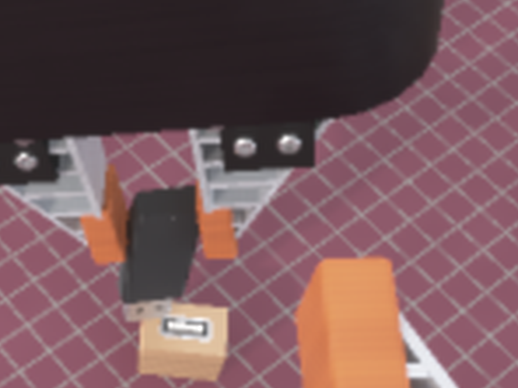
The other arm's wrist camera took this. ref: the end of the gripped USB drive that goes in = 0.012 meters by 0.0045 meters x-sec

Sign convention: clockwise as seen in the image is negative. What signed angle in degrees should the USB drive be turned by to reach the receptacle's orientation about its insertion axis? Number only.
-15

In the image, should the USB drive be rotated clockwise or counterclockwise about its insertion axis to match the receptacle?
clockwise

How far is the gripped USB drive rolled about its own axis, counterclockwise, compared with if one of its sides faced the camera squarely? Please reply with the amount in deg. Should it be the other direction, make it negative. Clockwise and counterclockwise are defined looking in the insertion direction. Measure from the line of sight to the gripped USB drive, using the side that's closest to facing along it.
22

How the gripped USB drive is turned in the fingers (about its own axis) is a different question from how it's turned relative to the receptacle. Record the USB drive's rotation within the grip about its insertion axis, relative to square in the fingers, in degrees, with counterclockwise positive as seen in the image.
+15°

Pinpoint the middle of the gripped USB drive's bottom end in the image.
(145, 312)

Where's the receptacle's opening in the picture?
(185, 327)

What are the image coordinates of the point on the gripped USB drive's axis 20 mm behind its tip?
(154, 272)

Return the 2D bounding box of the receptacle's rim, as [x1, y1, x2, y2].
[162, 317, 209, 338]

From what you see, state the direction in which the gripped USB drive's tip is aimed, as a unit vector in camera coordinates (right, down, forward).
[-0.04, 0.47, 0.88]
